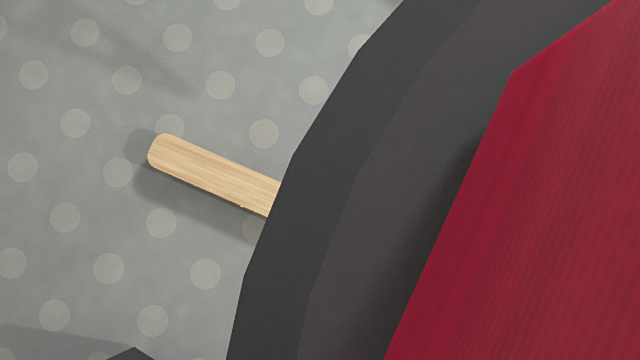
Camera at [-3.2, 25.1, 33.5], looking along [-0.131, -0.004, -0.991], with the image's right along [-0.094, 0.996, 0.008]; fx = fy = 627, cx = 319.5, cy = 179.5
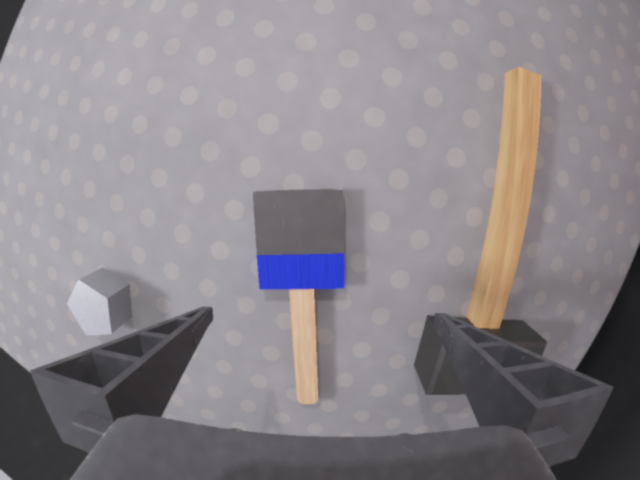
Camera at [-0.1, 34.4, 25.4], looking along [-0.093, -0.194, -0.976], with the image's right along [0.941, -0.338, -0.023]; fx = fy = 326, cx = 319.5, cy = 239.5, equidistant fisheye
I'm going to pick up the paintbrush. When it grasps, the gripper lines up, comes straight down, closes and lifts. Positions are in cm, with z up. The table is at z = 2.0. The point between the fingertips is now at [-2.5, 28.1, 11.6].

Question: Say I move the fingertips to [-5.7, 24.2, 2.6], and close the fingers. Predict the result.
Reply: It's held firmly, and lifts cleanly.

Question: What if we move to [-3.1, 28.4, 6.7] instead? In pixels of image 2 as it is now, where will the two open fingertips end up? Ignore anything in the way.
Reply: [229, 278] and [401, 283]

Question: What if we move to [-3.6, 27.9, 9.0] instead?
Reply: [212, 302] and [402, 308]
